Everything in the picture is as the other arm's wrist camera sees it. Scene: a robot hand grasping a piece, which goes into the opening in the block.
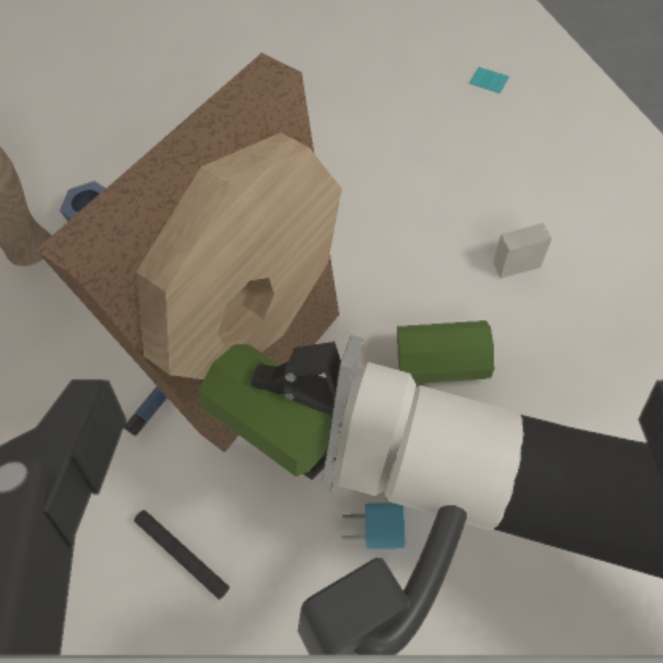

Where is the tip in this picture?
(225, 375)

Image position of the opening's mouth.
(247, 312)

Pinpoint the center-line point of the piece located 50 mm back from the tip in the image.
(299, 426)

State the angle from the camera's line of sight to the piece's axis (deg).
64°

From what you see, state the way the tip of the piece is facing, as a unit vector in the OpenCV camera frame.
[-0.82, -0.50, 0.28]

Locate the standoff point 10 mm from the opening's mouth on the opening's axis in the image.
(262, 322)

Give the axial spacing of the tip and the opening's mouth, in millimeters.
1.1 mm

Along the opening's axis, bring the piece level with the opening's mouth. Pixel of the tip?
(224, 374)

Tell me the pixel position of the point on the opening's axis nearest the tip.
(248, 313)

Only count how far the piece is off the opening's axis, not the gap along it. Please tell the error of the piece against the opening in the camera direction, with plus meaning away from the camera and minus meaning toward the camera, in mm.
+20.2 mm

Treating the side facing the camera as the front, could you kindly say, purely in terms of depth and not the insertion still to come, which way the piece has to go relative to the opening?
Toward the front

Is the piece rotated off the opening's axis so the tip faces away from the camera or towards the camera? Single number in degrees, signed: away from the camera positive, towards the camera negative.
0

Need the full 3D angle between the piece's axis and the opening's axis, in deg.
0°
